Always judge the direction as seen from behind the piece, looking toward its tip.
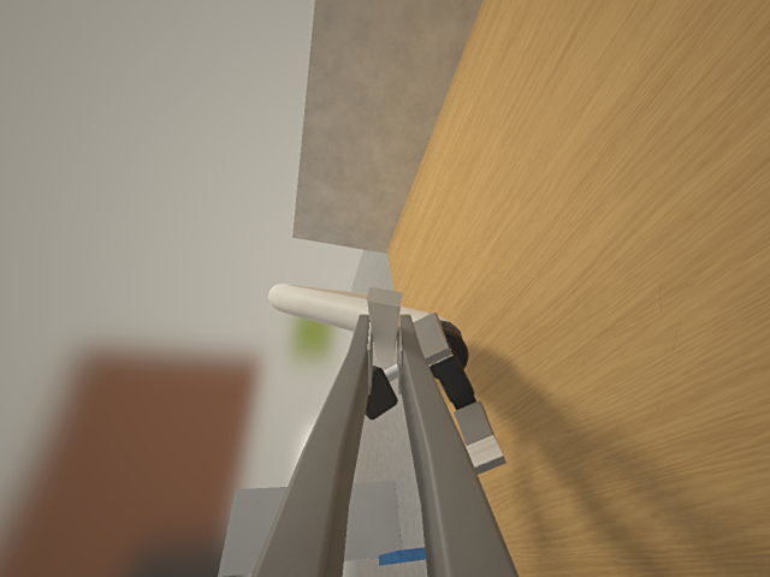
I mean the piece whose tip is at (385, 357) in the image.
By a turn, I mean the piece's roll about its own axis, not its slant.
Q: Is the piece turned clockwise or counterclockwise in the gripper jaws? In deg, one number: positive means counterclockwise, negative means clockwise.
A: -11
